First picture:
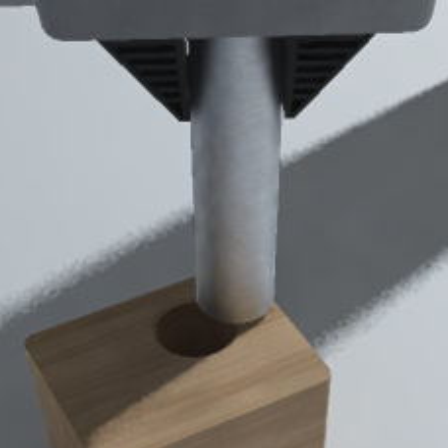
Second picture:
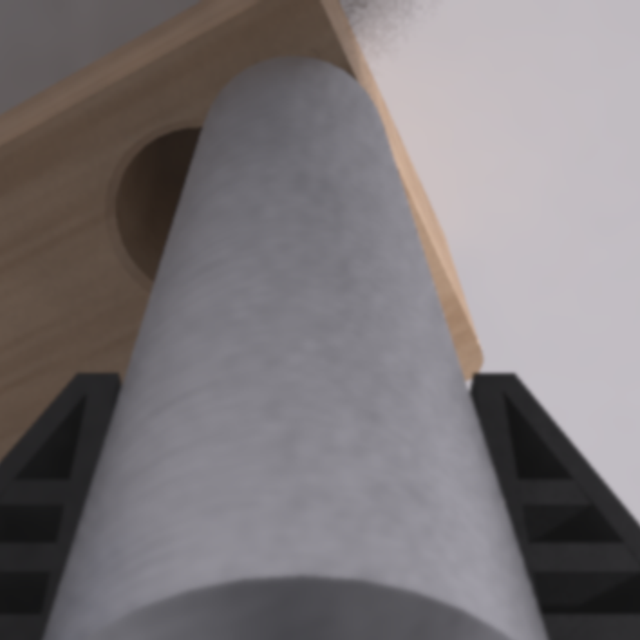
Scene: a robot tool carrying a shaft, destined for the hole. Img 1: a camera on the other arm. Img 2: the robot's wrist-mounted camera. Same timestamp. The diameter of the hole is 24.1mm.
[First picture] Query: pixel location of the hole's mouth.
(195, 325)

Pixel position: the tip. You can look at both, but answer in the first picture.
(235, 302)

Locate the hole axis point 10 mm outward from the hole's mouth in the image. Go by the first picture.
(193, 300)

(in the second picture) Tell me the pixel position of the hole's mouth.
(204, 221)

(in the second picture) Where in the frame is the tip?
(294, 149)

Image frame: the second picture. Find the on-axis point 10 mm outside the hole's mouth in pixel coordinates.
(196, 248)

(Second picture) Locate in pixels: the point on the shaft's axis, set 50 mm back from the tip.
(294, 317)

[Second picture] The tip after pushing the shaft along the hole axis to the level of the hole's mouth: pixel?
(294, 149)

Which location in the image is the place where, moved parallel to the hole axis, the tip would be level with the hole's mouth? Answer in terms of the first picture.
(235, 303)

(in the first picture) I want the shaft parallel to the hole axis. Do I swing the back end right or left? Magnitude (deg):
left, 1°

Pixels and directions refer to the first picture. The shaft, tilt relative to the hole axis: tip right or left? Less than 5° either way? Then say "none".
none

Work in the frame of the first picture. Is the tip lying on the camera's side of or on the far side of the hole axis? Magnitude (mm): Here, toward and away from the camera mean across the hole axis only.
far side, 9.3 mm

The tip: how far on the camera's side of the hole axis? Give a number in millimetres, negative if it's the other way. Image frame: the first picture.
-9.3

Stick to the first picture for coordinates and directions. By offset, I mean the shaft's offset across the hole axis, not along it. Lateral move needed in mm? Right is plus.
-12.1 mm

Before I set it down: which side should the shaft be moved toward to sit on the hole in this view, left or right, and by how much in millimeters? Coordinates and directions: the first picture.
Left, 12.1 millimeters
